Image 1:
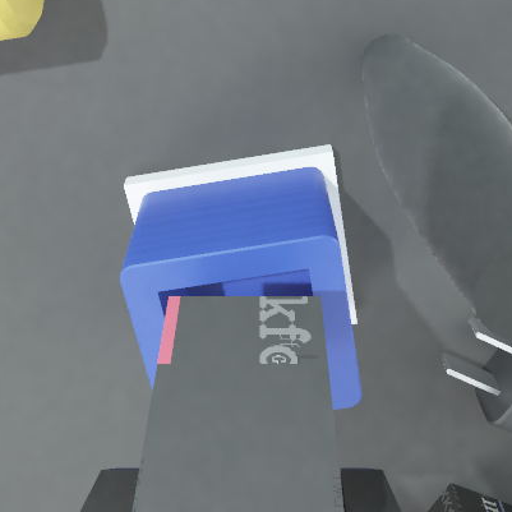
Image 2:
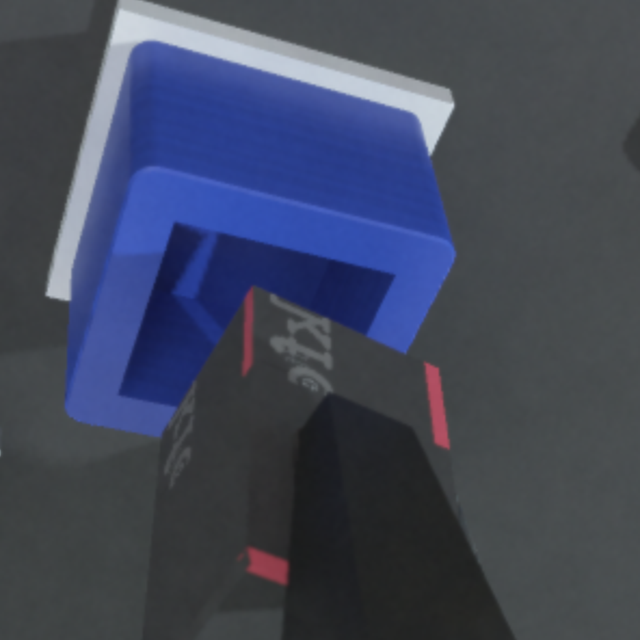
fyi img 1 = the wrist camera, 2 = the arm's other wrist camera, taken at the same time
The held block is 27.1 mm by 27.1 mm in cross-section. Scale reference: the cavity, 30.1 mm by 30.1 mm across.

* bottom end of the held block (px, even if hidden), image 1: (245, 347)
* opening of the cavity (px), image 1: (246, 341)
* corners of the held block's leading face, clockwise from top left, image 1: (175, 296), (314, 296), (310, 394), (182, 394)
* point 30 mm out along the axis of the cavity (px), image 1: (246, 461)
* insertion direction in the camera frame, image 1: [-0.02, -0.39, 0.92]
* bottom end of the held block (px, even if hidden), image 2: (296, 397)
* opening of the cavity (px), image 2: (251, 337)
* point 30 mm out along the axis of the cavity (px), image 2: (266, 497)
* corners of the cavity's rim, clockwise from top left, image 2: (174, 221), (396, 274), (317, 435), (117, 395)
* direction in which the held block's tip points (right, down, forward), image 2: [0.00, -0.72, 0.70]
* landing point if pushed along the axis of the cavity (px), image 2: (291, 351)
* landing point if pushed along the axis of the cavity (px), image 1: (245, 316)
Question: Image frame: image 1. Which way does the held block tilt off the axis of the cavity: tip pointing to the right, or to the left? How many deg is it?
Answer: 1° right
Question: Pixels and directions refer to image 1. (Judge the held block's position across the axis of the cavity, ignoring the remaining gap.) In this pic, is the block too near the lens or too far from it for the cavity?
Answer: Too near
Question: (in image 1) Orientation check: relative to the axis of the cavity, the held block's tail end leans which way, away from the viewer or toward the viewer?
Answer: away
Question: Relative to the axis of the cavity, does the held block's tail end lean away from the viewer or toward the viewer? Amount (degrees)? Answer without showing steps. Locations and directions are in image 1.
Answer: 5° away
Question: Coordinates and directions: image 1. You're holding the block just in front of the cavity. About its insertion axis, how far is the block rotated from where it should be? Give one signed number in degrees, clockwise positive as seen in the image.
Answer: +10°
